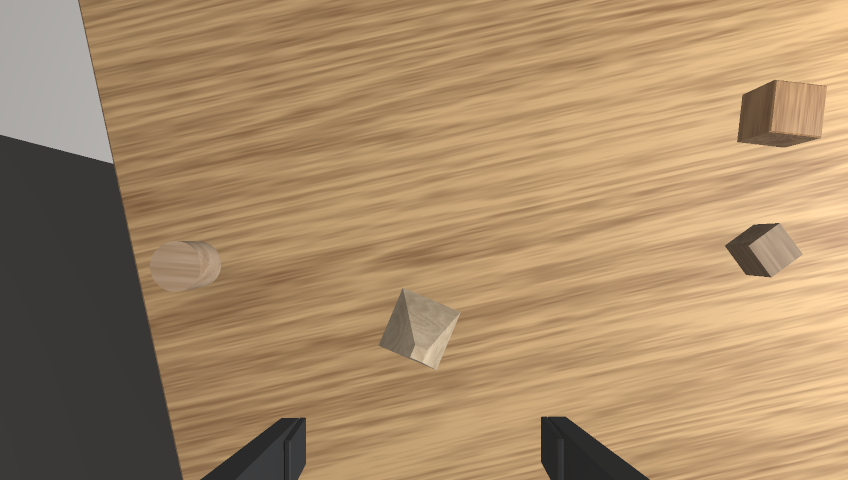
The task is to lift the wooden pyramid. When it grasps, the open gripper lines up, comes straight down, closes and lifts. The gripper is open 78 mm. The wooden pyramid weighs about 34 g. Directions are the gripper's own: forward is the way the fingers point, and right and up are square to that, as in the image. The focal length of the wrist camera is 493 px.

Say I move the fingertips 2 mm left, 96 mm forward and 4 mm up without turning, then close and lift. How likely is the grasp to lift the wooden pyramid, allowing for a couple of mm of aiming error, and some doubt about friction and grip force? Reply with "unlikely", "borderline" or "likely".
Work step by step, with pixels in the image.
Open fingertips: [346, 360] and [493, 359]
Their height above the table: 79 mm
Way in: clear.
Between the pads: nothing. They close 2 mm short of it.
Answer: unlikely
